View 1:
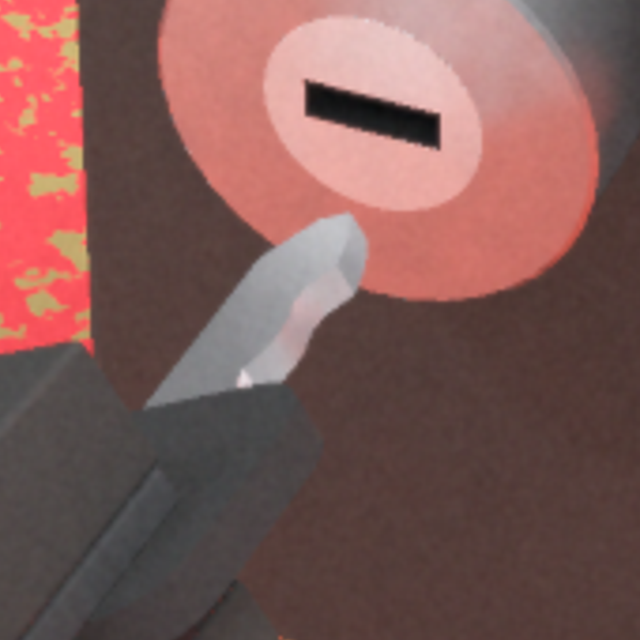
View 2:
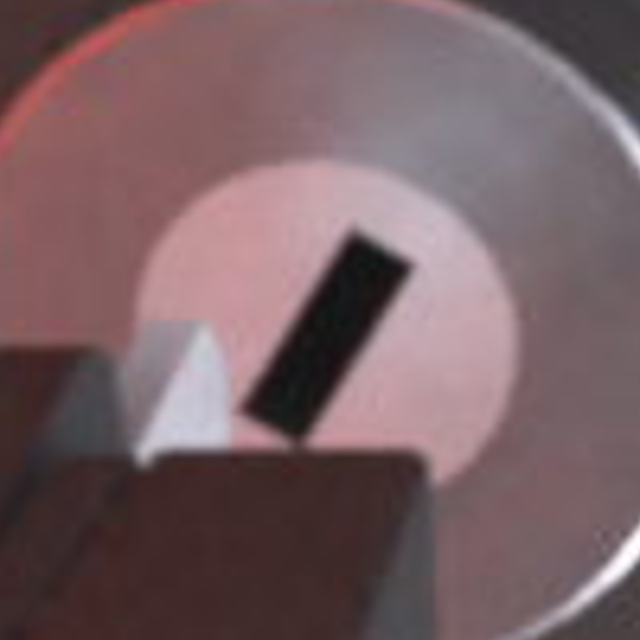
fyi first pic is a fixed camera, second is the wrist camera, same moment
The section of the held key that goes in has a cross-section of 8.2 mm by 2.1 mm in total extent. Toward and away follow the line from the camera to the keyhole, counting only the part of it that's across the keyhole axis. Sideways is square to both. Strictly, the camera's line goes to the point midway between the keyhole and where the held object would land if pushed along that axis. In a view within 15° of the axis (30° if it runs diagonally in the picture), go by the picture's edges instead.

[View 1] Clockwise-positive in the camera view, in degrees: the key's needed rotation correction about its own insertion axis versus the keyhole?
33°
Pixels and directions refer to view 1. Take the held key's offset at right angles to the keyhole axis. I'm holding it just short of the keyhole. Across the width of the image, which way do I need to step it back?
To the left.
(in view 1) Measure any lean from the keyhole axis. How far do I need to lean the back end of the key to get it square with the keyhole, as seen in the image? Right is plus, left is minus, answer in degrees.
3°
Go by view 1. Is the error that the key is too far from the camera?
Yes
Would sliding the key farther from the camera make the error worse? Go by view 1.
Yes
